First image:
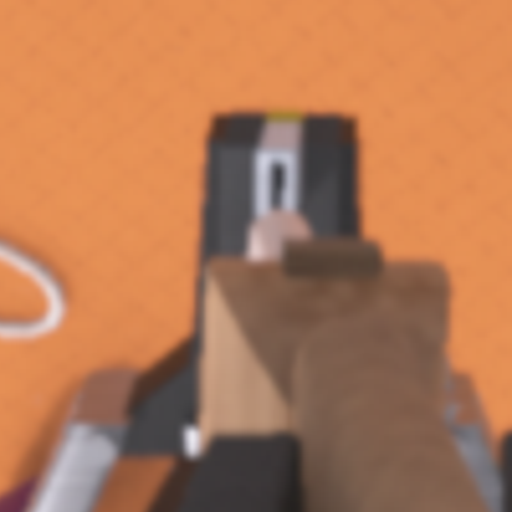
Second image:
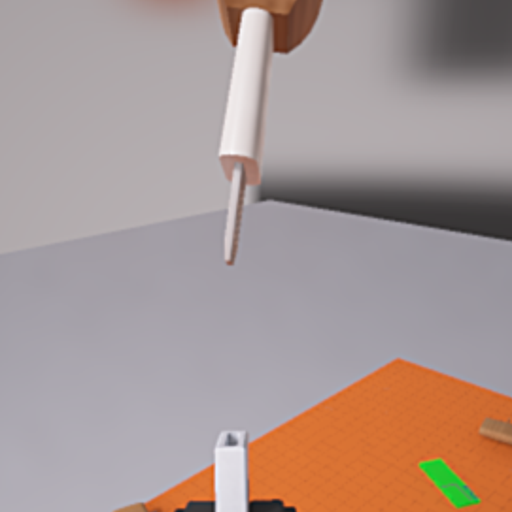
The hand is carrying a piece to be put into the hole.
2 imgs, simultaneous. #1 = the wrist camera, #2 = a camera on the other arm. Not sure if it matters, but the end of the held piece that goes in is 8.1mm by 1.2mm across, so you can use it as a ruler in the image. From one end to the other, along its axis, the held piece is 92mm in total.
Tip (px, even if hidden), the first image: (264, 251)
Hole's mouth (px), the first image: (277, 195)
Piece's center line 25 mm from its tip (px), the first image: (289, 321)
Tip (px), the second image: (229, 263)
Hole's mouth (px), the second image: (232, 438)
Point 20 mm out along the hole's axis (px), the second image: (229, 307)
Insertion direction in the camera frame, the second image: [0.01, 0.99, 0.10]
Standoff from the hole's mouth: 0.0267 m
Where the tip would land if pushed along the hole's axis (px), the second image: (232, 436)
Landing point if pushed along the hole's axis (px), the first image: (276, 184)
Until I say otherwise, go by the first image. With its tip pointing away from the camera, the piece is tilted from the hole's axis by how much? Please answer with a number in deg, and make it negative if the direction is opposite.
4
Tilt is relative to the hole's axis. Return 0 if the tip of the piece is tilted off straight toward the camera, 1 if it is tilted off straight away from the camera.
1
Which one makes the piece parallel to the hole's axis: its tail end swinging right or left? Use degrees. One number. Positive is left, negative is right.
8
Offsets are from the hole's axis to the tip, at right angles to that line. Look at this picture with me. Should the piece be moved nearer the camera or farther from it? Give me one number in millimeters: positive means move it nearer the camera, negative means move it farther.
-1.3 mm
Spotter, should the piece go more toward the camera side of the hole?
No
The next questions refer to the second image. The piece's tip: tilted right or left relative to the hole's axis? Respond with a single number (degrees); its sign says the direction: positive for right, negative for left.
-8
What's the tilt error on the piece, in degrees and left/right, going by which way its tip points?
8° left
